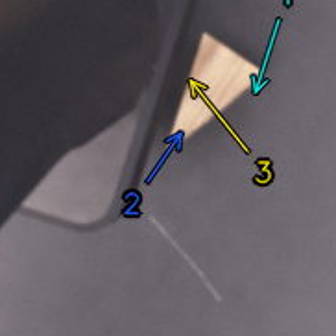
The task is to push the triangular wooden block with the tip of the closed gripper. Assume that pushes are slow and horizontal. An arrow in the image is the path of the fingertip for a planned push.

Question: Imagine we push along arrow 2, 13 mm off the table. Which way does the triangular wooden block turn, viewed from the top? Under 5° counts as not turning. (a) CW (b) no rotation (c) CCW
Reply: b
